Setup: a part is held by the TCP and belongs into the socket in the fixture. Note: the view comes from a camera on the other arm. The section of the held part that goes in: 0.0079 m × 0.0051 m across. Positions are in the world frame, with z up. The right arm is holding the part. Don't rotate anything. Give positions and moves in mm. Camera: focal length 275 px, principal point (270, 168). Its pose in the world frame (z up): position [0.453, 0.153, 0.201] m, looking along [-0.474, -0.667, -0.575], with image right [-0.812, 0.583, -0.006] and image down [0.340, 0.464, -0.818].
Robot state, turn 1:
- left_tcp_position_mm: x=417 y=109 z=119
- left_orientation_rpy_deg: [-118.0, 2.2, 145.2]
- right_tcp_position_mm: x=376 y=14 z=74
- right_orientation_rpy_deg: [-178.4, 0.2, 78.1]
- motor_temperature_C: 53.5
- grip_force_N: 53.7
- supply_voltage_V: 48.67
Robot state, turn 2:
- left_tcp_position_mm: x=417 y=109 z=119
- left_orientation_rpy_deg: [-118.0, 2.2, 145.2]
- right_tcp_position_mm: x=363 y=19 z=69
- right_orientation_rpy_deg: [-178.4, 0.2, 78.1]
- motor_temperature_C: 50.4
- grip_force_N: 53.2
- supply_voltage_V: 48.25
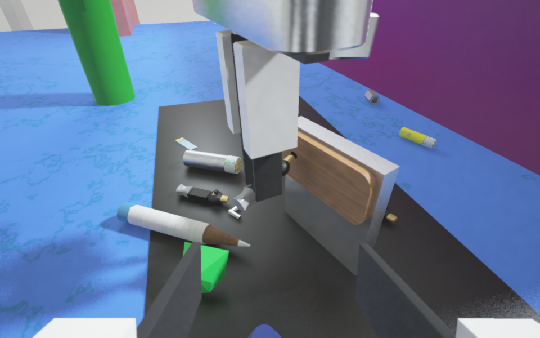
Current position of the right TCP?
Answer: x=363 y=19 z=69

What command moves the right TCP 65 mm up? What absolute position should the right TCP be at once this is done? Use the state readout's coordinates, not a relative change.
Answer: x=363 y=19 z=134
